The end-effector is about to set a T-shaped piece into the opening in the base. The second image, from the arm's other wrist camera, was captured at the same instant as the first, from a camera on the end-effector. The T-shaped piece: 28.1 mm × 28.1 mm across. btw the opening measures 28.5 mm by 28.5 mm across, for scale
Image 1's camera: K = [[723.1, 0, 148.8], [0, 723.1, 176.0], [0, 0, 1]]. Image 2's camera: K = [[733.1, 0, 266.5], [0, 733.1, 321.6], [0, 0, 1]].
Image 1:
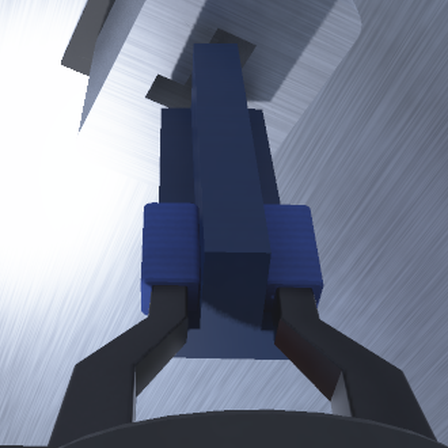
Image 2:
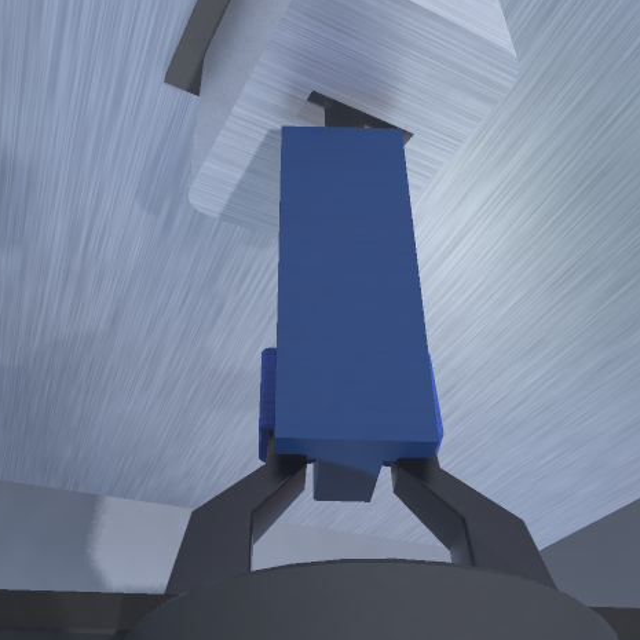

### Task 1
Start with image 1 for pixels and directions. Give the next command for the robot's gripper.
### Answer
Turn the T-shaped piece 25° clockwise, as seen from its back end. Then push it straight in.
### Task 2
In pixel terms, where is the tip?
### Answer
(212, 90)
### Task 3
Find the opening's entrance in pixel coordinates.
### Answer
(212, 78)
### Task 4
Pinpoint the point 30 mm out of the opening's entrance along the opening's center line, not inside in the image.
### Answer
(216, 140)
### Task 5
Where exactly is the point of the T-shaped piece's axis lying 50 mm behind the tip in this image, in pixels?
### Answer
(223, 205)
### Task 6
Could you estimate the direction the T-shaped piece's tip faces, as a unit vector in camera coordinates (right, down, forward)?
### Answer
[0.03, -0.60, 0.80]
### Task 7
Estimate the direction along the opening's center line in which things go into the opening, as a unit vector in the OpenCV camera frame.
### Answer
[0.04, -0.62, 0.79]
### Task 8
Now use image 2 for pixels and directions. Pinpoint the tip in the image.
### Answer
(336, 171)
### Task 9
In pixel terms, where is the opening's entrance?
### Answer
(335, 154)
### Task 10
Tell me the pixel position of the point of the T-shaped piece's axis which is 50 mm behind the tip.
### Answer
(343, 338)
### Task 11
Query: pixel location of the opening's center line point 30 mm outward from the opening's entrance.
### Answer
(340, 240)
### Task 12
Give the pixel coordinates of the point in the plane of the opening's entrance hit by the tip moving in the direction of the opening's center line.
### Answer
(335, 154)
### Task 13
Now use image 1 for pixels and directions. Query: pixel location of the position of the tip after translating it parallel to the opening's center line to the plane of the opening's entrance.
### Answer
(211, 77)
